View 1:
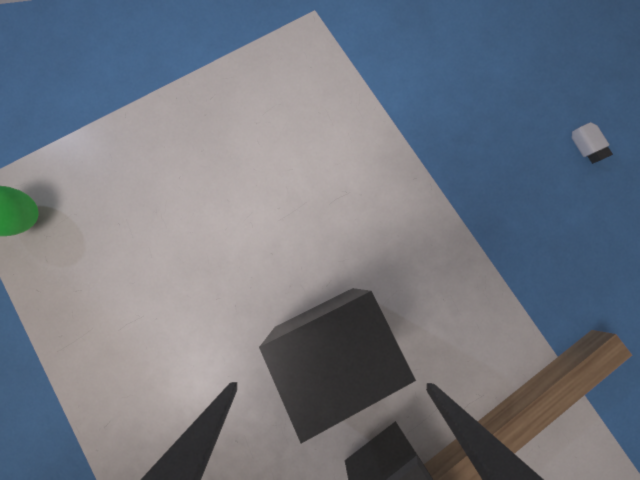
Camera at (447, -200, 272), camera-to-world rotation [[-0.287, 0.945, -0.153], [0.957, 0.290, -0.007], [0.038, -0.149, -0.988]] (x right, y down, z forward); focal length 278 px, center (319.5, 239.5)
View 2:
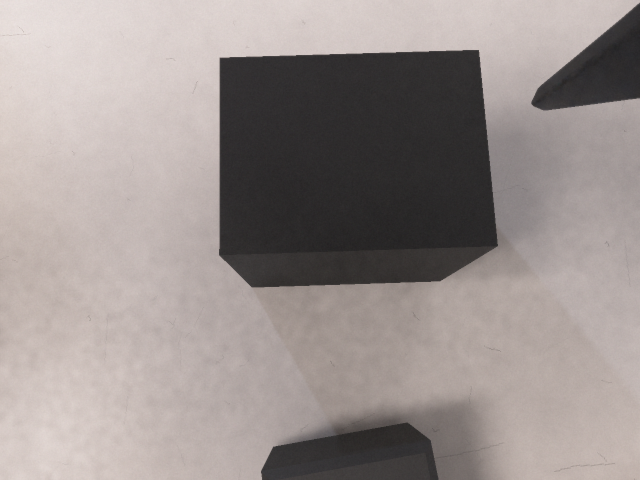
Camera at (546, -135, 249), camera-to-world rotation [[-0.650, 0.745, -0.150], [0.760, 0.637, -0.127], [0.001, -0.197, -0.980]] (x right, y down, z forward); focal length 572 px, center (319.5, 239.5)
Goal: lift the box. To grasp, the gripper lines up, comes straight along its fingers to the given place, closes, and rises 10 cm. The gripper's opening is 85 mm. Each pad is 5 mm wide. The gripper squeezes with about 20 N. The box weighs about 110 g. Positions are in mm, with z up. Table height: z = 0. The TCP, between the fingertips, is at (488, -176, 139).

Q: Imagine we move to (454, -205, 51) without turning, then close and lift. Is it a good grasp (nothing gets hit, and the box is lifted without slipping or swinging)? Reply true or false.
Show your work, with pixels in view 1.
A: Open fingertips: (245, 288) and (354, 289)
Their height above the table: 51 mm
Way in: a finger hits the box at (362, 306).
Answer: false
